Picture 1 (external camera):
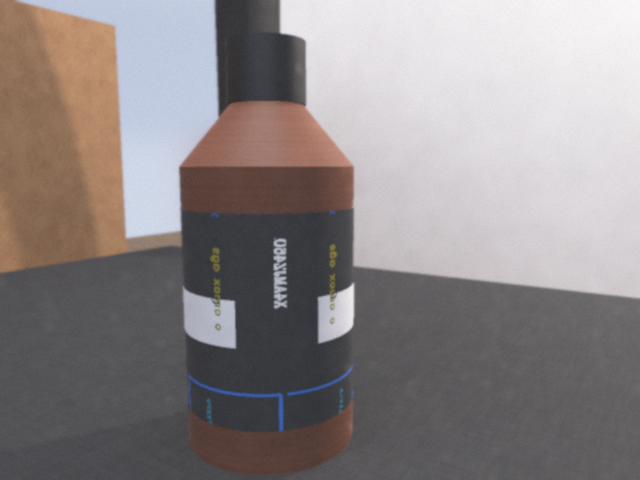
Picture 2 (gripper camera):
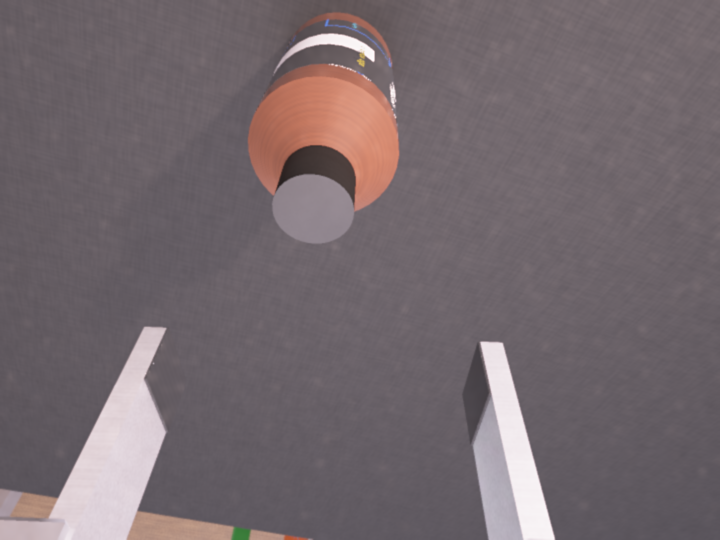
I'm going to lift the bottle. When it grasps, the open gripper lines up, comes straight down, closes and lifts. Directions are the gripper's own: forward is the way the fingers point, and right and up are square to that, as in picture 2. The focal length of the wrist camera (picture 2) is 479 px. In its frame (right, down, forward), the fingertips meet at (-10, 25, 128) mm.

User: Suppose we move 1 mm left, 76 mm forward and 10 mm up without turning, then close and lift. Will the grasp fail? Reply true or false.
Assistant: false

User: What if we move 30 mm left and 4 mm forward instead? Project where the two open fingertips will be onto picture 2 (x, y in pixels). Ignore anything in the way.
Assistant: (72, 340) and (356, 352)

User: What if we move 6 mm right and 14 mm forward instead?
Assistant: (215, 319) and (483, 331)

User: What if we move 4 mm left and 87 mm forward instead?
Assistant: (236, 188) and (428, 197)

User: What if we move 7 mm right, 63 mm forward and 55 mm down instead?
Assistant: (265, 324) and (441, 332)
